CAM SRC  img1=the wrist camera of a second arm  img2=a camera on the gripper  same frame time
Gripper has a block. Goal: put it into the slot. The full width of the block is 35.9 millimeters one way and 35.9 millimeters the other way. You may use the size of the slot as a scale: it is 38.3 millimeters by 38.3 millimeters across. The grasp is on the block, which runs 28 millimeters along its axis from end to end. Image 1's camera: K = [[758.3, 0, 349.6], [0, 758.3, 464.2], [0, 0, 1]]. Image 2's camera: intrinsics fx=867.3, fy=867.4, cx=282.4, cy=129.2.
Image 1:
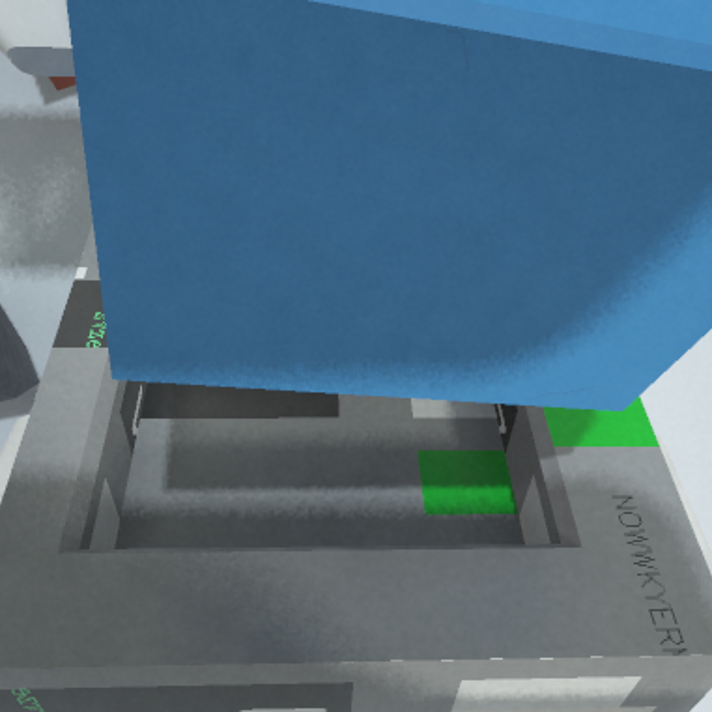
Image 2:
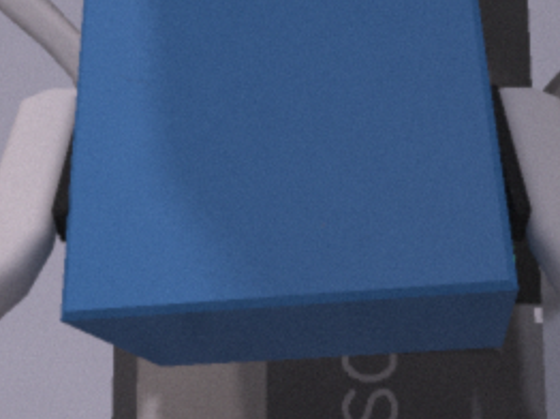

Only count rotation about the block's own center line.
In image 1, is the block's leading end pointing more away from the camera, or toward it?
Away
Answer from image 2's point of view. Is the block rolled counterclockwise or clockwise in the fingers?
Counterclockwise
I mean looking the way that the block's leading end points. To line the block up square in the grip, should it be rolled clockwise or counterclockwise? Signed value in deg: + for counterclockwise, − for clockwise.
-2
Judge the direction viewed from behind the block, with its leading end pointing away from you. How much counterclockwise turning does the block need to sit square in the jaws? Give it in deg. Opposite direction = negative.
-2
